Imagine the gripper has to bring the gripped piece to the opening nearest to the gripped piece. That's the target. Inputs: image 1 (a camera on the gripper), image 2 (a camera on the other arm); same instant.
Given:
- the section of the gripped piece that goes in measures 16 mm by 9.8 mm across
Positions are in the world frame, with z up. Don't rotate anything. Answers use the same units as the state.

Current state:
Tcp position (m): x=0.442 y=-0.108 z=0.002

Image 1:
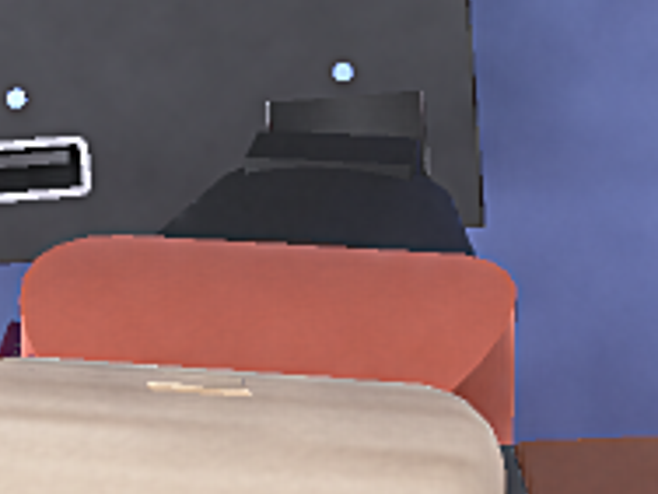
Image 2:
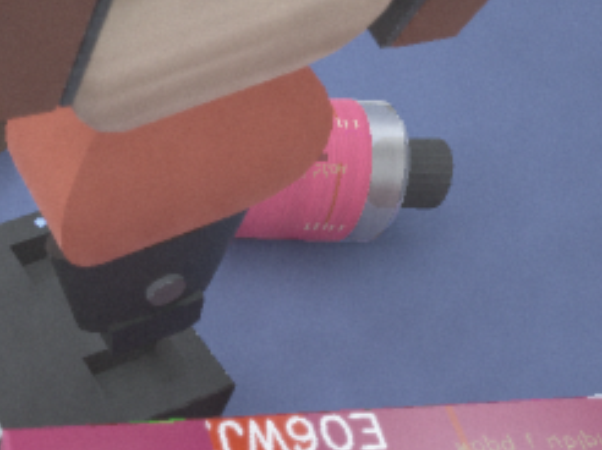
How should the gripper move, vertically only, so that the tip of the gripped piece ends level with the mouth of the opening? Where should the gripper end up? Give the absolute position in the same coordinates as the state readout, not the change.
x=0.442 y=-0.108 z=-0.009
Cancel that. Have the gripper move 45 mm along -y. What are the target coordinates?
x=0.442 y=-0.153 z=0.002
